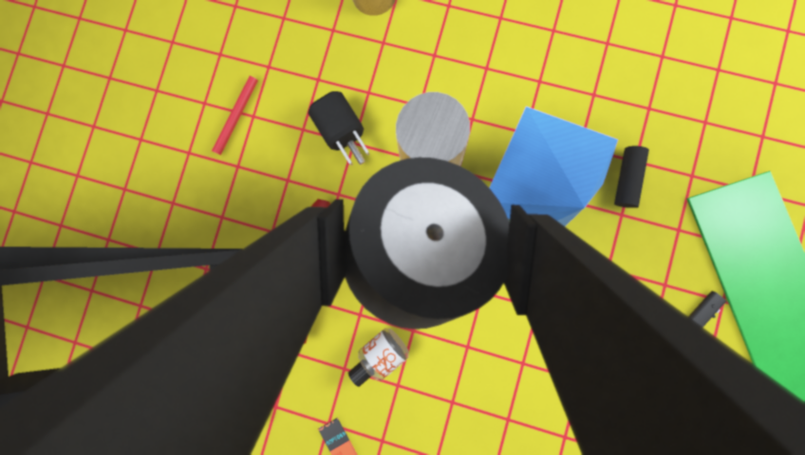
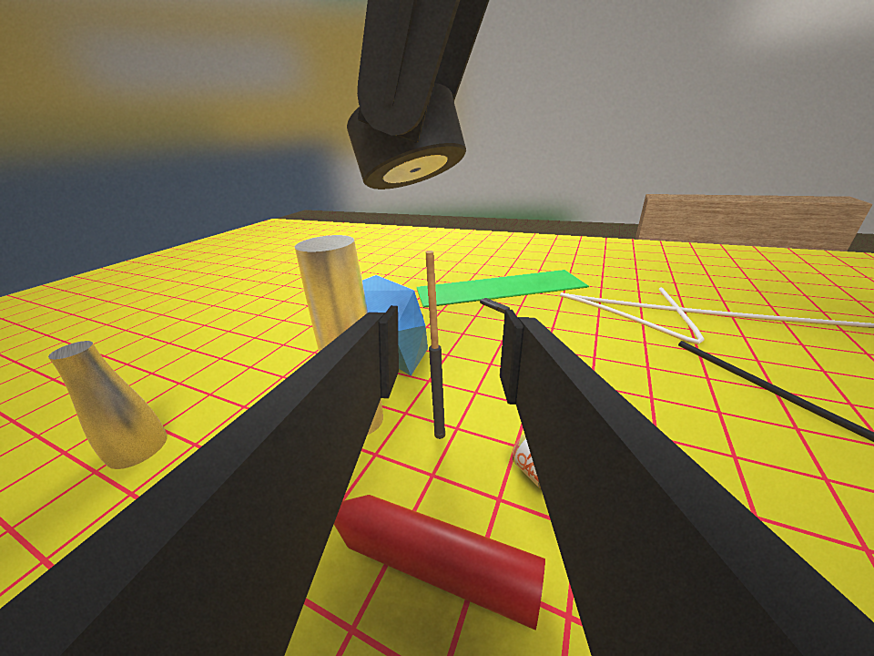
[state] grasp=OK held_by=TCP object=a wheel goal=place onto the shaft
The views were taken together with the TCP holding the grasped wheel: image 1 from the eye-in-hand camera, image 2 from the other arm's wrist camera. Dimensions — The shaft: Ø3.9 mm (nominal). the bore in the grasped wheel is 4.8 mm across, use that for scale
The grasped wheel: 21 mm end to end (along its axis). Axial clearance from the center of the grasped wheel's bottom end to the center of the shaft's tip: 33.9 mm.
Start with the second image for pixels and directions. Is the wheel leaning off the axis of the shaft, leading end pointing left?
No
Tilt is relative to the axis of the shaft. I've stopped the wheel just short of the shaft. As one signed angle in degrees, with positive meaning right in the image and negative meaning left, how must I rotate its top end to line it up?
13°
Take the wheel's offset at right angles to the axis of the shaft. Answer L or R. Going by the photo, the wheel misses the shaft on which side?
L
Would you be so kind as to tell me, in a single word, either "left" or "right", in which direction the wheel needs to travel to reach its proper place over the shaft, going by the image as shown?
right
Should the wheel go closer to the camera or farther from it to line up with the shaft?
Closer
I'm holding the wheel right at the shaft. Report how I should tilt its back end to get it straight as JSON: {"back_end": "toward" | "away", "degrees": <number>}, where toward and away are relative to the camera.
{"back_end": "toward", "degrees": 20}
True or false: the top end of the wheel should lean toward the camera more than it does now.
True
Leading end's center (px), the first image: (412,255)
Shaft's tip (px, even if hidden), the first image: (413,266)
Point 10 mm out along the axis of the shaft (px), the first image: (413,267)
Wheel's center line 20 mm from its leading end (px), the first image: (433,233)
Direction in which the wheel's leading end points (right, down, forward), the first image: [-0.24, 0.35, 0.91]
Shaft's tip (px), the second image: (429,251)
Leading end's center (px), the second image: (415,170)
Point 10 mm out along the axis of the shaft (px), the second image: (428,229)
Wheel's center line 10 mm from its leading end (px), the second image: (408,144)
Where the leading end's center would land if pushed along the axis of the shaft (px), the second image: (421,251)
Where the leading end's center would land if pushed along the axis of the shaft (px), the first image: (415,255)
